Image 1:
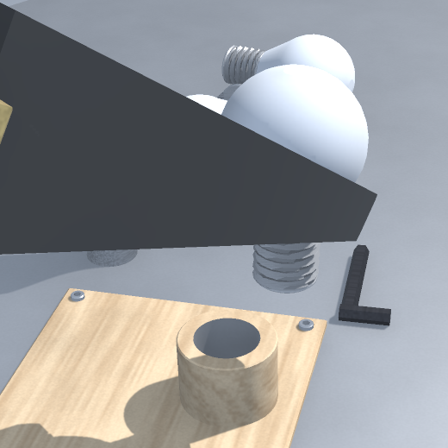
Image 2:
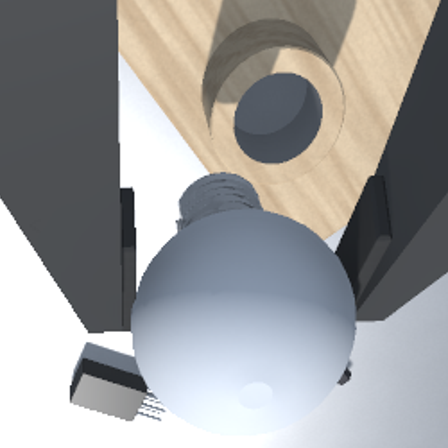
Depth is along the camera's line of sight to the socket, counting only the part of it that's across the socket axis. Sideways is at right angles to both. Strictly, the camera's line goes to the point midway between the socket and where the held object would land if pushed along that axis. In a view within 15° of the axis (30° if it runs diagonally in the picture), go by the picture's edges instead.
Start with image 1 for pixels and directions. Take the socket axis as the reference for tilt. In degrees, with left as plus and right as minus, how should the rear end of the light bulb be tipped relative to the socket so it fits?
+2.2°

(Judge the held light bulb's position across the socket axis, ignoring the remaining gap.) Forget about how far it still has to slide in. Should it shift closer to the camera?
No

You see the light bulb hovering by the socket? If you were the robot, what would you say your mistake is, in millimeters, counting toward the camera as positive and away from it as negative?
+6.2 mm

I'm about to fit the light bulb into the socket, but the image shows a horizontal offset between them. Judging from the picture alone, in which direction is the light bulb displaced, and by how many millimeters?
Right, 15.8 mm.
